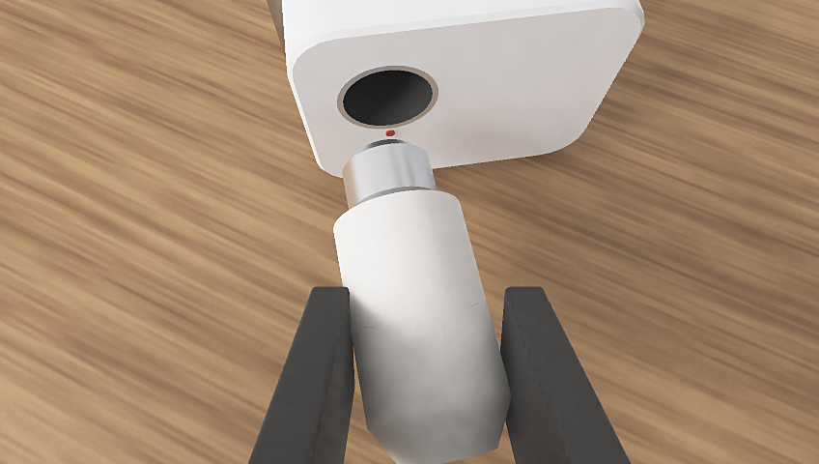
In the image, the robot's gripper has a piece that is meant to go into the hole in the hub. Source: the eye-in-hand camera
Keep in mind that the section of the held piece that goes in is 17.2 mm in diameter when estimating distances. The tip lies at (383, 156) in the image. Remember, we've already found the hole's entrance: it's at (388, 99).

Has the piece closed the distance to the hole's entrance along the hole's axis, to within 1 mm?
No
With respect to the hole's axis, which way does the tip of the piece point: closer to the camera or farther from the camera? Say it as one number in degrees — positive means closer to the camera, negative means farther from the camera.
1
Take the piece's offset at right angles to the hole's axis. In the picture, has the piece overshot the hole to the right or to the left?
It has overshot to the left.
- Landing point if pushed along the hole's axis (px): (377, 115)
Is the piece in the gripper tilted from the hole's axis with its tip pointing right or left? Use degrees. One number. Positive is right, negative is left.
-4
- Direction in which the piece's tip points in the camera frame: [-0.21, -0.91, 0.35]
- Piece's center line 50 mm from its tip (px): (441, 420)
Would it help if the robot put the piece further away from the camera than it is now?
No
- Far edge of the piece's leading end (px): (385, 170)
